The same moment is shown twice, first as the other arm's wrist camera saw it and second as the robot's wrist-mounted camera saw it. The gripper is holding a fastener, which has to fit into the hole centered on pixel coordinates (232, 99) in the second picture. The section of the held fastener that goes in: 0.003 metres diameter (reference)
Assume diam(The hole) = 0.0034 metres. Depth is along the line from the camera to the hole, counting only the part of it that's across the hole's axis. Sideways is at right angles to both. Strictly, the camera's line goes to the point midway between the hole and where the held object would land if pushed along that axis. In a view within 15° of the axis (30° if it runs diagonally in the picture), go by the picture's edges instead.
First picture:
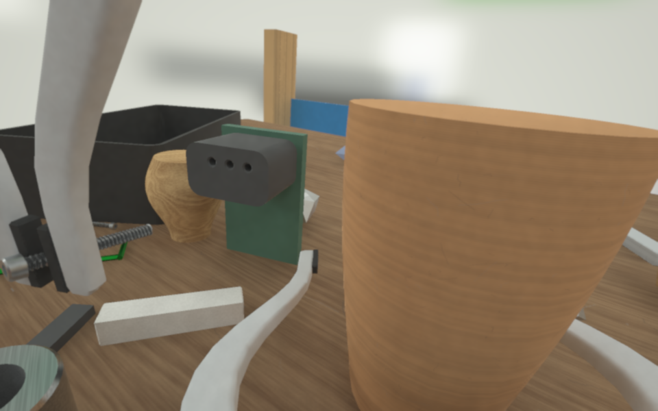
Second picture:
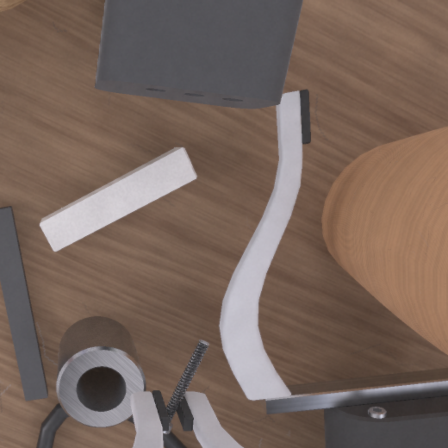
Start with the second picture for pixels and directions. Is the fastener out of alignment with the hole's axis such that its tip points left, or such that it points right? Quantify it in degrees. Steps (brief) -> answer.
Tip at (204, 341)
20 mm back along its center line: (170, 409)
If it were straight, that would be at (189, 411)
The difference has a component of 19.1 px left
At about 3.91 px/mm, that's 19.1 / 3.91 = 4.9 mm
Its rear end leans asin(4.9 / 20) = 14° that way, so its tip points right
Answer: right, 14 deg
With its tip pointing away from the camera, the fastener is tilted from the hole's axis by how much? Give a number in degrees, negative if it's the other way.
8
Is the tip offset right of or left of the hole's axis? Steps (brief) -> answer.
Tip at (204, 341), hole at (232, 99)
Gap along the axis ≈ 56.8 mm
Pushed straight in, it lands at (254, 103)
Its miss has a component of 22.3 px right
Scale that way ≈ 4.71 px/mm
Offset = 22.3 / 4.71 = 4.7 mm
Answer: right
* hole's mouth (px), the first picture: (247, 167)
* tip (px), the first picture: (149, 229)
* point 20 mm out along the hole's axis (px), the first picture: (218, 180)
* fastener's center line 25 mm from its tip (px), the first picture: (14, 268)
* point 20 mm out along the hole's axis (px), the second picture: (214, 192)
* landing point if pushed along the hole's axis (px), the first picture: (259, 173)
